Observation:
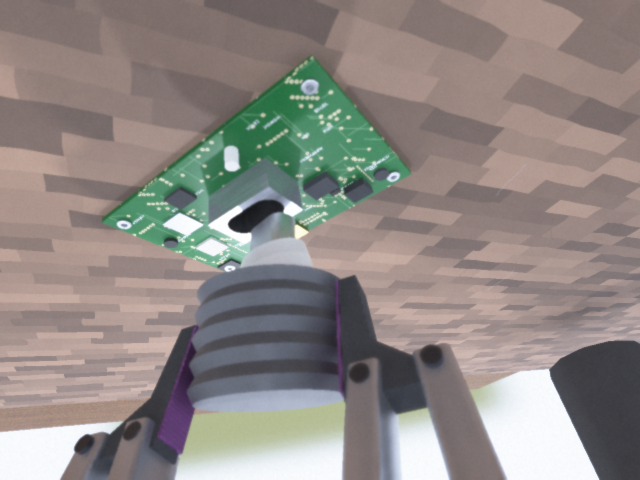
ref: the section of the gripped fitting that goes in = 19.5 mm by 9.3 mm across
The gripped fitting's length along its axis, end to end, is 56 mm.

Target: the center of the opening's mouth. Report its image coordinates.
(255, 217)
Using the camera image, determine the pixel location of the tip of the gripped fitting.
(272, 225)
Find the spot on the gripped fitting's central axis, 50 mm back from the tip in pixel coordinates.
(272, 380)
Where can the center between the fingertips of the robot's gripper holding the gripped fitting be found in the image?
(270, 313)
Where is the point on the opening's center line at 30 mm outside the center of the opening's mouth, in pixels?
(262, 297)
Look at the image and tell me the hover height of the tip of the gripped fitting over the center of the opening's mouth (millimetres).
3.8 mm
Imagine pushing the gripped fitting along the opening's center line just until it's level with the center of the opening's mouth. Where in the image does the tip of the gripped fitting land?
(271, 217)
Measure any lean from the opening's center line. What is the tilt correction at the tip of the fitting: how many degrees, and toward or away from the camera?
4.3° away from the camera
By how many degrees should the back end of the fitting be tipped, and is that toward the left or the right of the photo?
5.4°, toward the right.
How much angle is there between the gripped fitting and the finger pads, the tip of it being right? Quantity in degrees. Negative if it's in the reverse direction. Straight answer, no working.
6.3
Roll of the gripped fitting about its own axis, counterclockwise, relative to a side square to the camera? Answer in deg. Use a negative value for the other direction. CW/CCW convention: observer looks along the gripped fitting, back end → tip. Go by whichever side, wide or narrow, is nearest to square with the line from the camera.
-33.6
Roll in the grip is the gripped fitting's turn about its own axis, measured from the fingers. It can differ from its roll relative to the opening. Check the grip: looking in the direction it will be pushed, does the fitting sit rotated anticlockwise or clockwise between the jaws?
It sits rotated anticlockwise between the jaws.
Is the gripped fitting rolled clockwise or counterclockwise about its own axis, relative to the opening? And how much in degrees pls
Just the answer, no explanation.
Counterclockwise, 14.8°
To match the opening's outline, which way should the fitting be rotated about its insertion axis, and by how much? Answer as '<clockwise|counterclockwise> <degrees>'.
clockwise 14.8
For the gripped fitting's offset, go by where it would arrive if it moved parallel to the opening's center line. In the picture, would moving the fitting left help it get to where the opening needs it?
Yes
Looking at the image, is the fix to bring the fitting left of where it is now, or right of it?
The fix is to bring it left.
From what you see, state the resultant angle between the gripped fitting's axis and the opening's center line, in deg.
6.9°
